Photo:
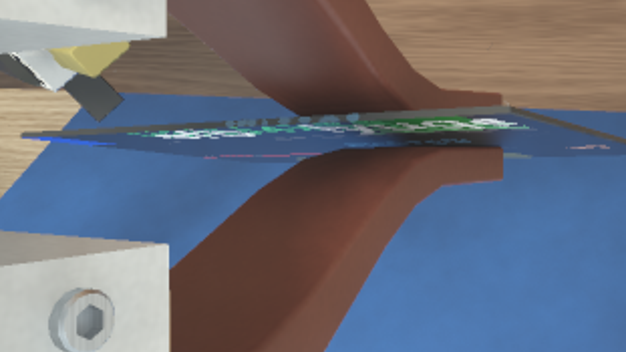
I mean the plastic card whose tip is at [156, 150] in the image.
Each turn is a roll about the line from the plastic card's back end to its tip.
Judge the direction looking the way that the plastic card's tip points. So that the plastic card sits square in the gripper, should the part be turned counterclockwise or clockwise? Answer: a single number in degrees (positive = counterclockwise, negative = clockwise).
6
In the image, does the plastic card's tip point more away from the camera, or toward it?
Away
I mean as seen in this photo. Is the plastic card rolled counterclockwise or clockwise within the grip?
Clockwise
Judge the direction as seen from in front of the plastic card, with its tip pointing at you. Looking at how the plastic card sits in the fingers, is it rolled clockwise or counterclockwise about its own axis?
Counterclockwise
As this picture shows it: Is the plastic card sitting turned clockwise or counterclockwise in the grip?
Clockwise
